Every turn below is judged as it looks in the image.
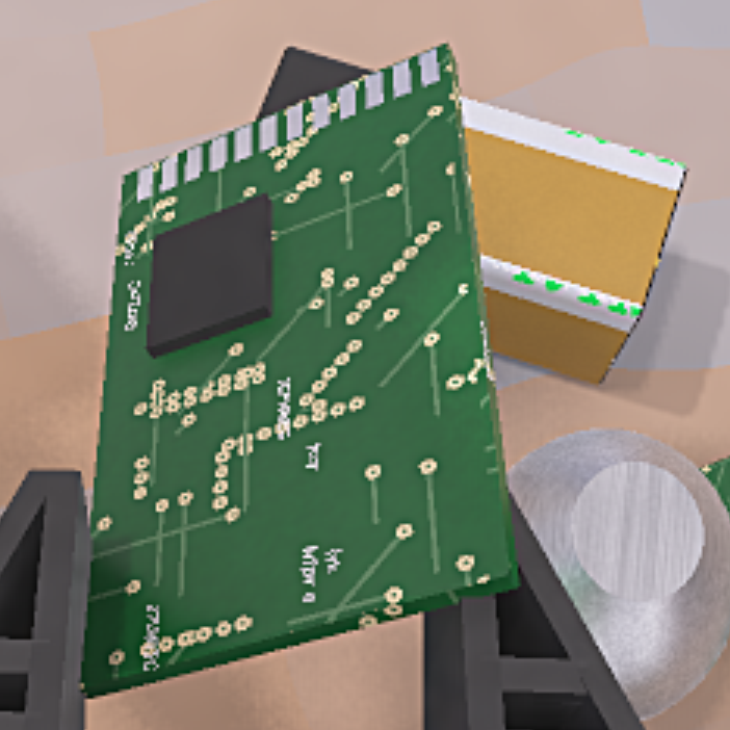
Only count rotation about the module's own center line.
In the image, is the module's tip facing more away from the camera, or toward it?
away

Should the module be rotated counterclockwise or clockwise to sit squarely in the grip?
clockwise

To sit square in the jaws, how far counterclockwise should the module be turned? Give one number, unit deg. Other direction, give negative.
-28.3
